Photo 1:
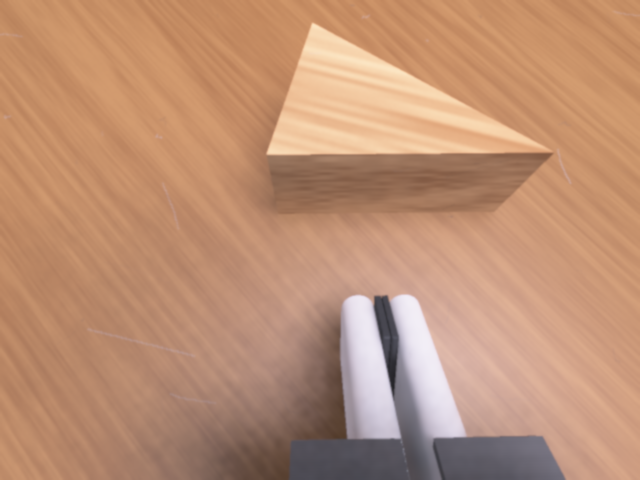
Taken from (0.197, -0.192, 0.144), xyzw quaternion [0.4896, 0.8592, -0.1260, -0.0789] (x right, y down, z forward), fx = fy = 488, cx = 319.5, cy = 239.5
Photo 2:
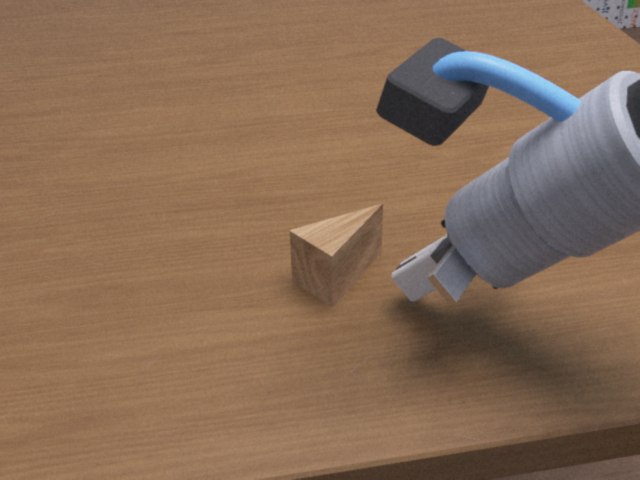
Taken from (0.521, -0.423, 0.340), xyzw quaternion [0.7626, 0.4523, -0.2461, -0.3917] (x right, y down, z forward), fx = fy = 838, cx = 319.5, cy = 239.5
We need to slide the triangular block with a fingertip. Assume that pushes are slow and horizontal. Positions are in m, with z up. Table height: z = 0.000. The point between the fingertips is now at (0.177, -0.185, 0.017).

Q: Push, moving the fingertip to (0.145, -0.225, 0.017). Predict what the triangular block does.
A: It slides, and turns clockwise by about 30° (seen from above).

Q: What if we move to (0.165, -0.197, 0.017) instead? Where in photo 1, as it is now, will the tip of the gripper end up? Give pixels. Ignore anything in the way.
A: (360, 271)

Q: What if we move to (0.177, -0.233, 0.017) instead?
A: (224, 241)
